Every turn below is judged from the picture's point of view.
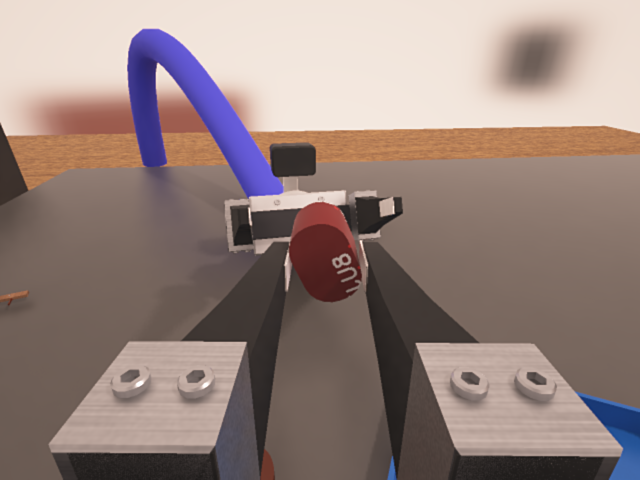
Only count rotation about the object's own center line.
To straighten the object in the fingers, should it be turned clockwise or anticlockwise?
Clockwise
